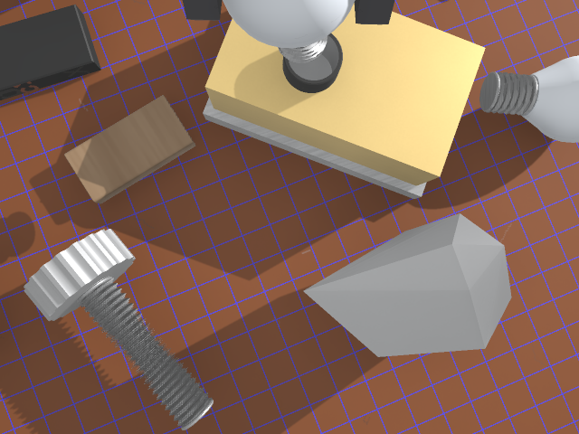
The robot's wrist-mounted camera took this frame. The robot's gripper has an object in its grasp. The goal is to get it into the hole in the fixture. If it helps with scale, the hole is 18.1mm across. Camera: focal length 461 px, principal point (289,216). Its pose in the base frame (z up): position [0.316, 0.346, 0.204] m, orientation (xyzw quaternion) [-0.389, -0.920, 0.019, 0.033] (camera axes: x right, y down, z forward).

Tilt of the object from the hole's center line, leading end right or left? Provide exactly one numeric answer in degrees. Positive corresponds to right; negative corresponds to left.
9.0
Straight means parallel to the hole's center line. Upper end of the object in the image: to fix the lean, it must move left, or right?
right
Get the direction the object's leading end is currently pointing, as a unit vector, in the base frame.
[-0.11, 0.12, -0.99]
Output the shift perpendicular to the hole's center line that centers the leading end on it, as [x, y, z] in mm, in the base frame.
[-2.9, 3.8, 0.0]
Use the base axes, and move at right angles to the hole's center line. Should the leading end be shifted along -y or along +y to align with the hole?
+y
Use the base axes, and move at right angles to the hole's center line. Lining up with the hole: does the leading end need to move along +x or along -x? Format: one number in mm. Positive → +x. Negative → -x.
-2.9
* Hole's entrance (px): (313,55)
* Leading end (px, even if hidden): (302,39)
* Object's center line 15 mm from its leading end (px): (297,17)
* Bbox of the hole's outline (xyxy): [287, 30, 338, 80]
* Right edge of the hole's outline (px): (338,60)
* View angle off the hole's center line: 23.4°
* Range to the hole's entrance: 17.2 cm
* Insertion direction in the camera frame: [-0.05, 0.06, 1.00]
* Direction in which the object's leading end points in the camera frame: [0.11, 0.06, 0.99]
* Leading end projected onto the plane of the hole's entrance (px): (299,53)
